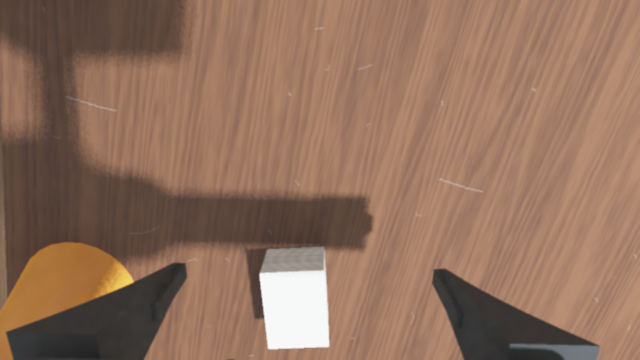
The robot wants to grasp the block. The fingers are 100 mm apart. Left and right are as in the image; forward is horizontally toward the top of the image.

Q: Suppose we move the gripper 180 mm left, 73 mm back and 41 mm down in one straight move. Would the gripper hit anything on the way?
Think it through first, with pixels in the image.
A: Path of the gripper's tip: [309, 273] to [1, 344]
Height above the table: 50 mm to 9 mm
After 76 mm, a finger hits the plastic cone at [50, 311].
Answer: Yes.

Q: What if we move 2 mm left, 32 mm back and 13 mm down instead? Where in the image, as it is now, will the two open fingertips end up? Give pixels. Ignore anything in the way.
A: [200, 315] and [413, 320]

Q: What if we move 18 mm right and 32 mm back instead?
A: [236, 334] and [467, 340]
